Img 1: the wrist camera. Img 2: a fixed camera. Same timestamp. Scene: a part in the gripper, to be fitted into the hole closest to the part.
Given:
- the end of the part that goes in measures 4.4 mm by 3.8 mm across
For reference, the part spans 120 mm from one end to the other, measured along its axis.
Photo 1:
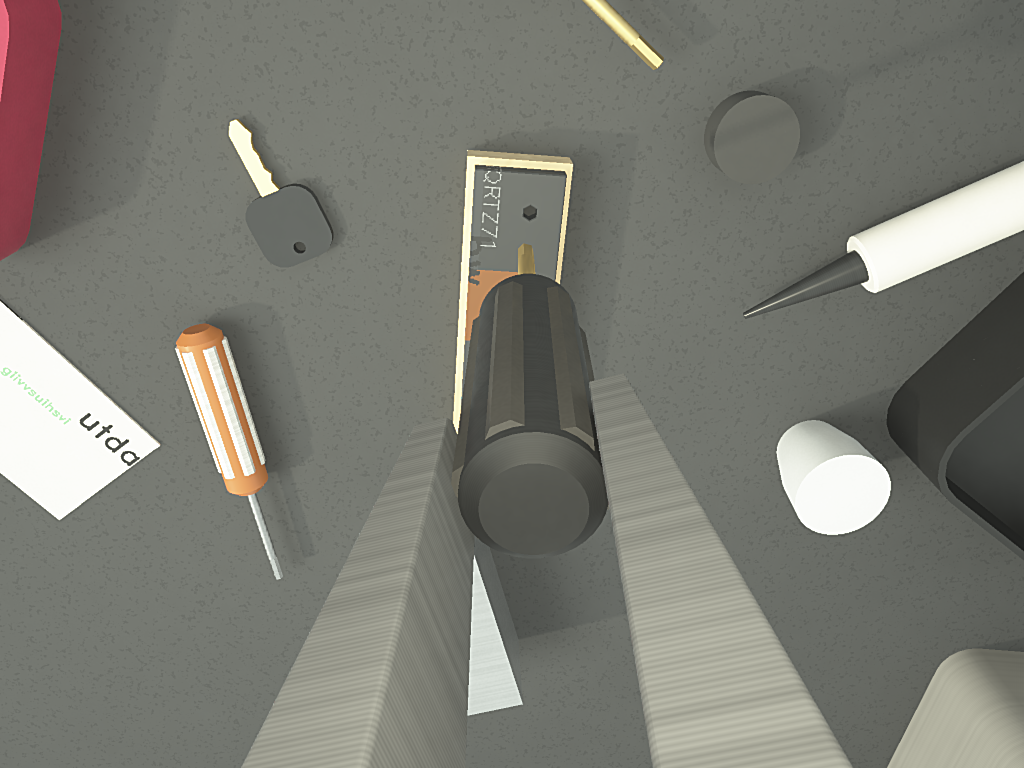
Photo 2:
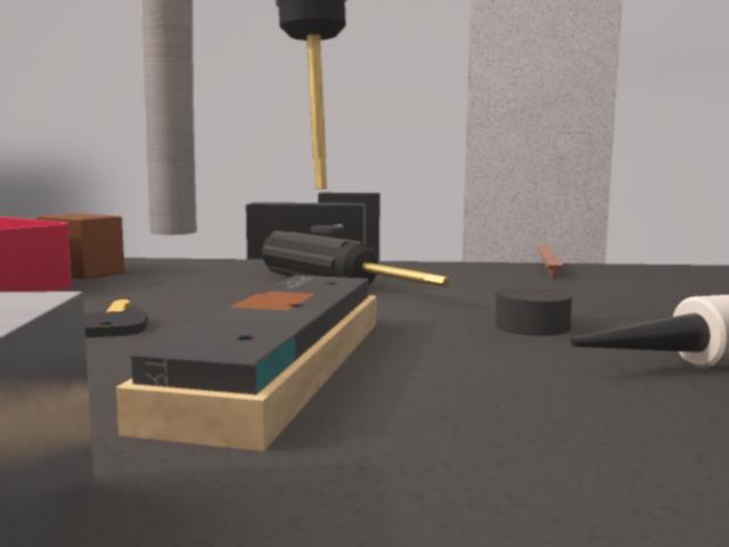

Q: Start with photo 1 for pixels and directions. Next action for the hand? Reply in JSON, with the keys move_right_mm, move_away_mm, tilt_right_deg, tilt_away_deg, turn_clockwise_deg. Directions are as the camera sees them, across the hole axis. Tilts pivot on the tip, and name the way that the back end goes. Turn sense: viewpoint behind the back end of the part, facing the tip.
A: {"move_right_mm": 3.6, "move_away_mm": -1.3, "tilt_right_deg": 3, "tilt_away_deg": 1, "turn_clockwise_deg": 20}
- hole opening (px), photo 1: (530, 213)
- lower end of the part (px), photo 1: (525, 250)
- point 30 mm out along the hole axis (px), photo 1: (537, 241)
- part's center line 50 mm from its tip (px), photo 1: (527, 318)
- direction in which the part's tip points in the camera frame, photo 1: [0.00, -0.44, 0.90]
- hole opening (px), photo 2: (332, 283)
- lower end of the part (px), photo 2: (321, 189)
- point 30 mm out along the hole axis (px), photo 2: (332, 193)
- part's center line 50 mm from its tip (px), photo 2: (313, 30)
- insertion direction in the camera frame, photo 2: [-0.01, 0.99, 0.15]
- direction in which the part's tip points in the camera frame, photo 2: [0.04, 0.99, 0.14]
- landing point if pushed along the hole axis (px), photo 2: (321, 283)
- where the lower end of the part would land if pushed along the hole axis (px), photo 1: (519, 220)
